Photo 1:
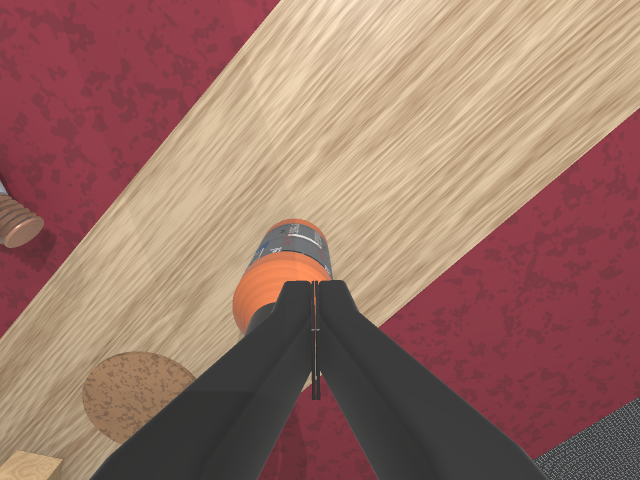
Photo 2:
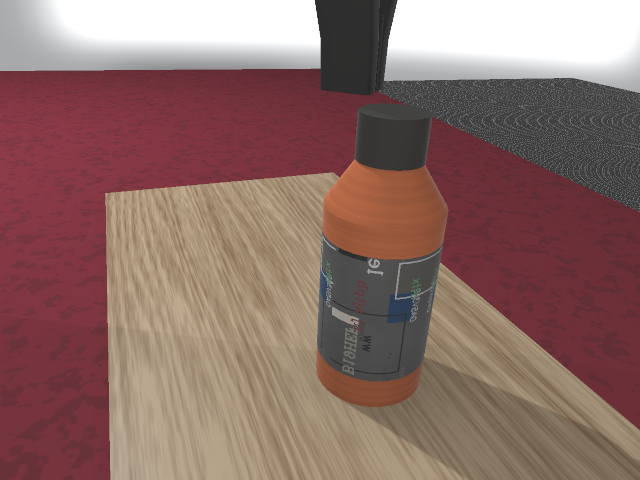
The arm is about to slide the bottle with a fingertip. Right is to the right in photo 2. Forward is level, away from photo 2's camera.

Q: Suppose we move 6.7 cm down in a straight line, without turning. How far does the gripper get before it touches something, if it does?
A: About 0.4 cm
